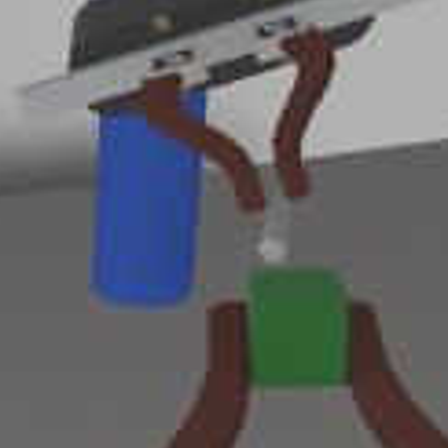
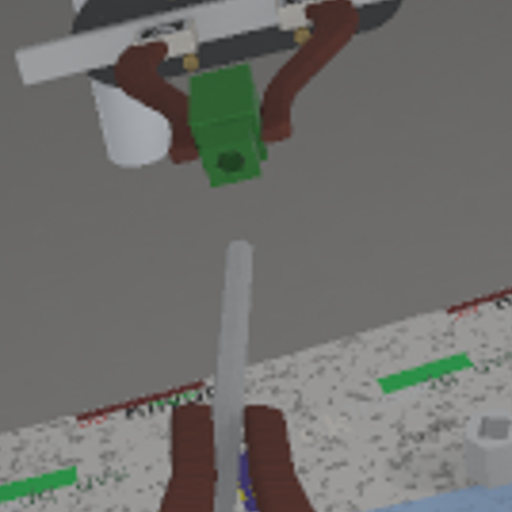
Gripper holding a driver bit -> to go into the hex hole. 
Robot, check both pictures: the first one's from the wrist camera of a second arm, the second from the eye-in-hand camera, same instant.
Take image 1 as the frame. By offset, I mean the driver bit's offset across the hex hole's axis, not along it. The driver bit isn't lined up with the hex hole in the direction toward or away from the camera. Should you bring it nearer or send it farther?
Farther
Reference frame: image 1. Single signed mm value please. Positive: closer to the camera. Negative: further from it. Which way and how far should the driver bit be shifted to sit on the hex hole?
-1.2
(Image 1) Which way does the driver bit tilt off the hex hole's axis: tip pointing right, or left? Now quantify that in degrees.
Left, 5 degrees
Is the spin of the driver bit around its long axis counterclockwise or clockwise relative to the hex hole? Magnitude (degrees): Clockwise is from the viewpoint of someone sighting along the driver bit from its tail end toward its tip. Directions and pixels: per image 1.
Hard to tell from this view: somewhere between 0 degrees and 29 degrees counterclockwise. I'd look again from closer, or from another side.
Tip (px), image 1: [272, 252]
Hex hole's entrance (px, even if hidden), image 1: [287, 296]
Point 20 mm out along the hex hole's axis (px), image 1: [279, 267]
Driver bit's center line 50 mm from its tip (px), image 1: [280, 203]
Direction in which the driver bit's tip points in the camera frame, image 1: [-0.09, 0.06, -0.99]
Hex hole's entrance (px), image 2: [230, 163]
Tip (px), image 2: [239, 249]
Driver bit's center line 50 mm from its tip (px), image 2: [222, 467]
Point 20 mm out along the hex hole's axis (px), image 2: [235, 225]
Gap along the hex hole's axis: 28.5 mm
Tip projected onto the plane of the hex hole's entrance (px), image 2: [232, 158]
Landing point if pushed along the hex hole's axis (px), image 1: [283, 290]
